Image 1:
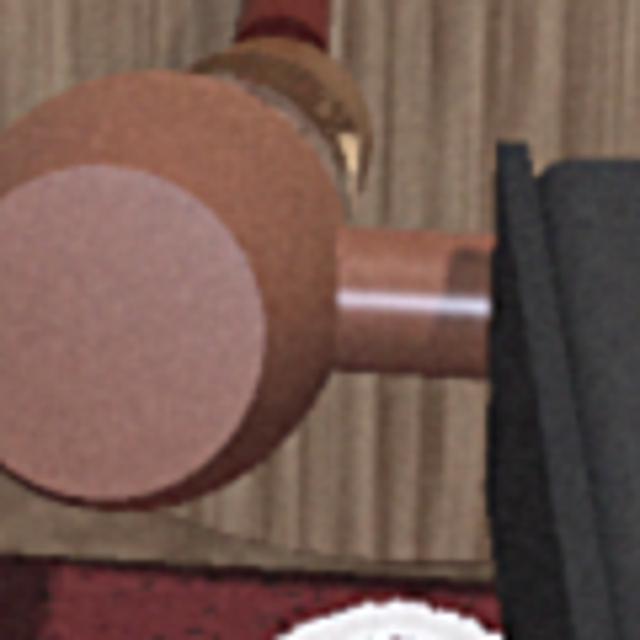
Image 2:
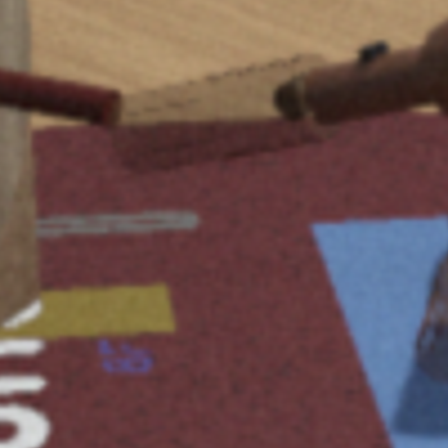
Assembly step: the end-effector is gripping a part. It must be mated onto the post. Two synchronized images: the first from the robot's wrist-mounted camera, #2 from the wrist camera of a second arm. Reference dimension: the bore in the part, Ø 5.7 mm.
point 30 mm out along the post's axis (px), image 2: (310,145)
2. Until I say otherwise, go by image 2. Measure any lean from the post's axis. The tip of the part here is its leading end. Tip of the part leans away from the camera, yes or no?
Yes
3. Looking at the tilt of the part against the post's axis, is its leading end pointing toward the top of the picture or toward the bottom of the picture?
down
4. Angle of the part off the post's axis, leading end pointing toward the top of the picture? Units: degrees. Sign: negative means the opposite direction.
-18
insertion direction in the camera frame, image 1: [0.09, -0.26, 0.96]
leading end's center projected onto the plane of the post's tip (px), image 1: (277,112)
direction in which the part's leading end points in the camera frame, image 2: [-0.85, 0.11, 0.51]
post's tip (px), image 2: (113,108)
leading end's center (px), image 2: (133,134)
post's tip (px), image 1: (279,60)
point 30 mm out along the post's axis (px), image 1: (246,318)
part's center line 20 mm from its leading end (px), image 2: (253,110)
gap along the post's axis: 3.2 mm
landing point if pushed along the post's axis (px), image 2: (113,130)
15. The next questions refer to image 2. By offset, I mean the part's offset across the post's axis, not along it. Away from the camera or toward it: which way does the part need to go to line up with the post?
toward
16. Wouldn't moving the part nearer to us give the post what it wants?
Yes
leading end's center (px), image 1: (274,137)
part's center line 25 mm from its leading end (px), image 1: (234,182)
